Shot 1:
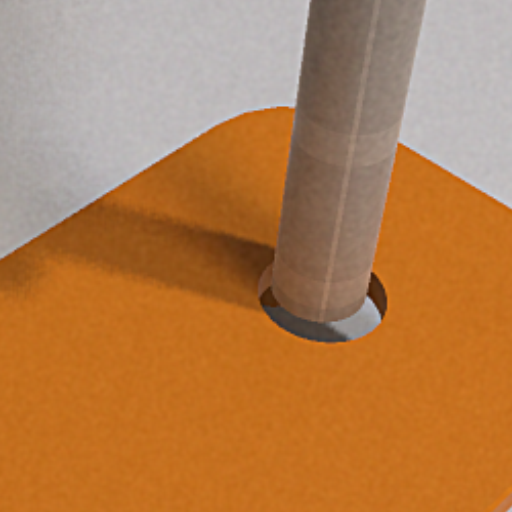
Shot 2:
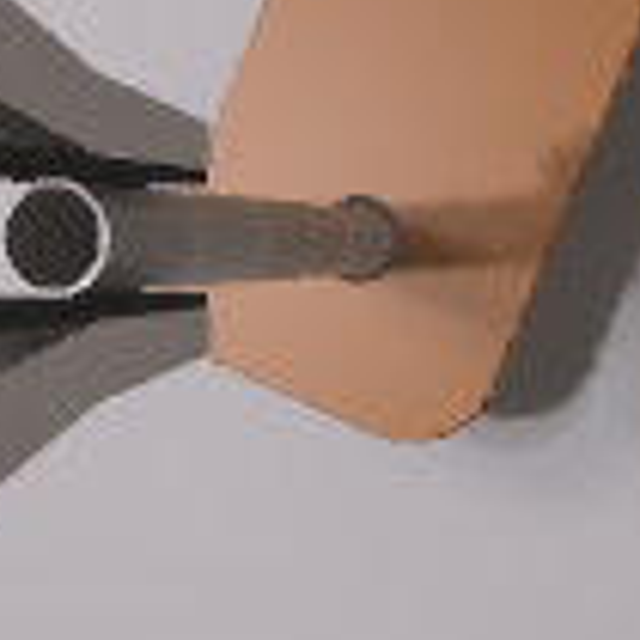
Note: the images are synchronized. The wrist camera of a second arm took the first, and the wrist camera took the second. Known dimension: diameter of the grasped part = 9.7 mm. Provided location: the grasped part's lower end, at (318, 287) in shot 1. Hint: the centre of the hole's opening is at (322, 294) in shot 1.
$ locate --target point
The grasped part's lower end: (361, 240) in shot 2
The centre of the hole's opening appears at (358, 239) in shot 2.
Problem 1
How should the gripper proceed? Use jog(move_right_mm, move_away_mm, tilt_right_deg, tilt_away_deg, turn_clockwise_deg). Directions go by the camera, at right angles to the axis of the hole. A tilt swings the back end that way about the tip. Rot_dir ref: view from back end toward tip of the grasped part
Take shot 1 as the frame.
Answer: jog(0.5, -0.3, 0, 0, 0)
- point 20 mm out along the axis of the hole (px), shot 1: (348, 145)
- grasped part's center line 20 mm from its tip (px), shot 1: (344, 137)
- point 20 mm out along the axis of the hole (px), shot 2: (321, 239)
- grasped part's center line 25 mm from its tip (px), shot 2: (312, 240)
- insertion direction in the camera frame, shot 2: [0.20, 0.00, 0.98]
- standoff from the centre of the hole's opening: 0.7 mm
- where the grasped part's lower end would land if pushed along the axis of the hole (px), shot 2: (362, 240)
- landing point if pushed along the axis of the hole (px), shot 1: (317, 292)

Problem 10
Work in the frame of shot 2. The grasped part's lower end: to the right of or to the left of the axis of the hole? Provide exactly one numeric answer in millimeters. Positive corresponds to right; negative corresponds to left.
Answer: 0.5

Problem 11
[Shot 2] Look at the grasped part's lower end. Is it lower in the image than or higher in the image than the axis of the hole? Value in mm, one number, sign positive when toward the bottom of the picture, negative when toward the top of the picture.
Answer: 0.2
